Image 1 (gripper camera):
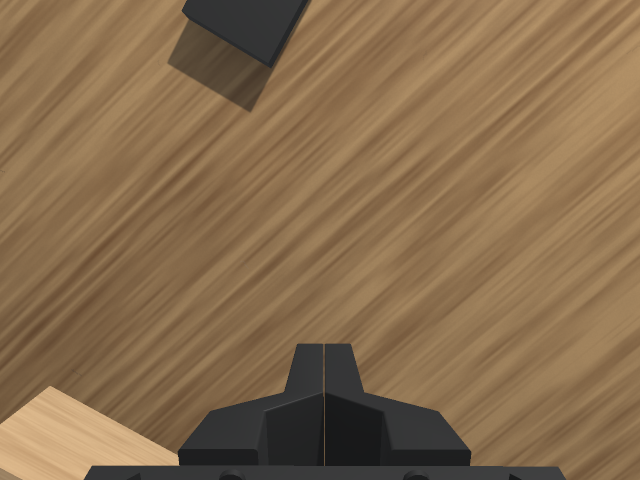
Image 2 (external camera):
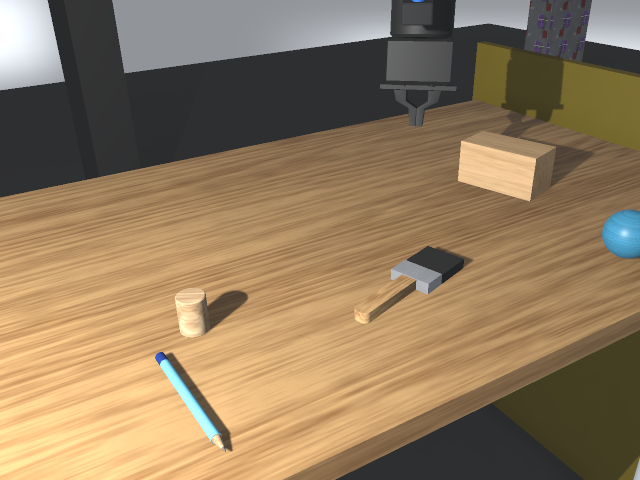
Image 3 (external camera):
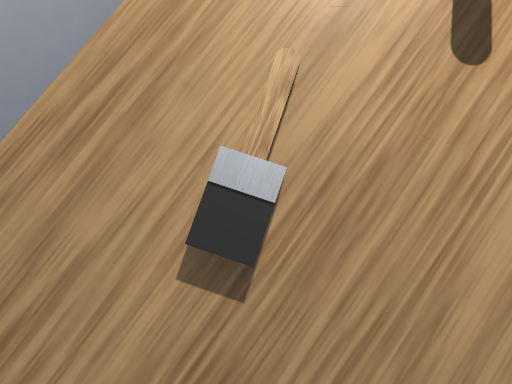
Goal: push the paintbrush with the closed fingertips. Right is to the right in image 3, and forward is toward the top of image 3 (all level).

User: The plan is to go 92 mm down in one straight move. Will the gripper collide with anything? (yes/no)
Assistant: no
